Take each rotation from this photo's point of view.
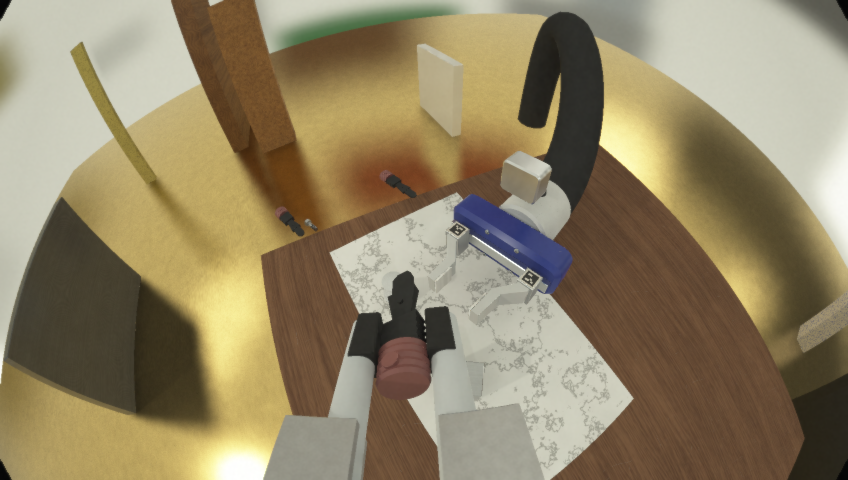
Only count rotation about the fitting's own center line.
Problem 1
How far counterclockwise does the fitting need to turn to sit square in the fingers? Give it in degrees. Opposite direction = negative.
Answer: -23
